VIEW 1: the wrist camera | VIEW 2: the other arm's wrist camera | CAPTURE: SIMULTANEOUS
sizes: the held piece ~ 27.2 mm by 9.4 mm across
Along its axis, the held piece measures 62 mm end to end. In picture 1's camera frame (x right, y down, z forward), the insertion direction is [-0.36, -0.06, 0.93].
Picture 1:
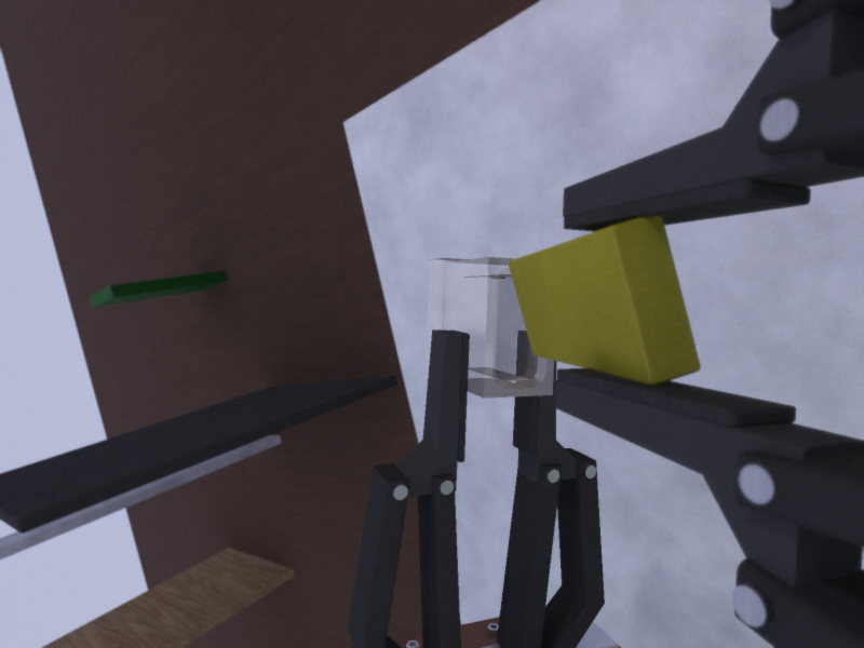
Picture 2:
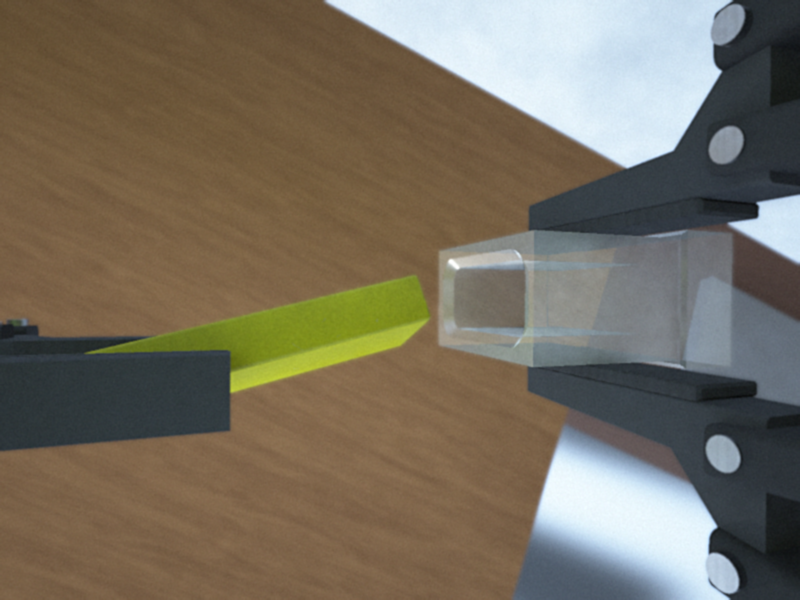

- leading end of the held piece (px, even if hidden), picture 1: [535, 304]
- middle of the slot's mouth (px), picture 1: [521, 328]
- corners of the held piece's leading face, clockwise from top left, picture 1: [509, 263], [537, 255], [562, 345], [534, 354]
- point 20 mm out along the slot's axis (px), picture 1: [560, 333]
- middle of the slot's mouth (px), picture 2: [477, 298]
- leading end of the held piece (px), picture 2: [408, 313]
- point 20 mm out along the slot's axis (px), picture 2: [388, 297]
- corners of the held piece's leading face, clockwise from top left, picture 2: [417, 276], [430, 316], [401, 343], [391, 310]
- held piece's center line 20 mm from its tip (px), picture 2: [319, 336]
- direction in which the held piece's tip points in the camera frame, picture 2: [0.93, -0.23, 0.28]
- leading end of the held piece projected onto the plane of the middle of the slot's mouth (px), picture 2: [462, 313]
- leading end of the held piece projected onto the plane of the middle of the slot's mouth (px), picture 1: [512, 303]

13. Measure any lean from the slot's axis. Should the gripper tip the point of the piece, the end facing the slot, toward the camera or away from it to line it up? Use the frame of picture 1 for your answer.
Toward the camera

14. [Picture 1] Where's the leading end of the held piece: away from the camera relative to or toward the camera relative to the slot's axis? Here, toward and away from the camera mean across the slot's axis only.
toward

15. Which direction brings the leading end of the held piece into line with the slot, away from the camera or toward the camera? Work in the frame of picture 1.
away

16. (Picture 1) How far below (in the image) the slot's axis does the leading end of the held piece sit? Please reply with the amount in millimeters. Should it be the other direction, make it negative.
-7

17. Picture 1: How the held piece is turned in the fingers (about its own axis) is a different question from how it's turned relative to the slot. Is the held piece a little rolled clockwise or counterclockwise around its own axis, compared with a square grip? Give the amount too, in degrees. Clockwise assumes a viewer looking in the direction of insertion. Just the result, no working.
counterclockwise, 17.5°

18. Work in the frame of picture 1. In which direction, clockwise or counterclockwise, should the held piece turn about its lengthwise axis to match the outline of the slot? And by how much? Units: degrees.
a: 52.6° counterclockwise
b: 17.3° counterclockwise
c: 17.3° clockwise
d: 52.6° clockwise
c

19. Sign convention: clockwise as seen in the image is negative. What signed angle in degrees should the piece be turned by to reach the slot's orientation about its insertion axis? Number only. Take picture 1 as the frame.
-17.3

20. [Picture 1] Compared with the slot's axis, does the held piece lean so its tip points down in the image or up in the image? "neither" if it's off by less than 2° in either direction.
neither

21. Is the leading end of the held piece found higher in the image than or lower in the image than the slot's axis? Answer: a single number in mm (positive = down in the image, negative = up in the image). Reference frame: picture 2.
+3
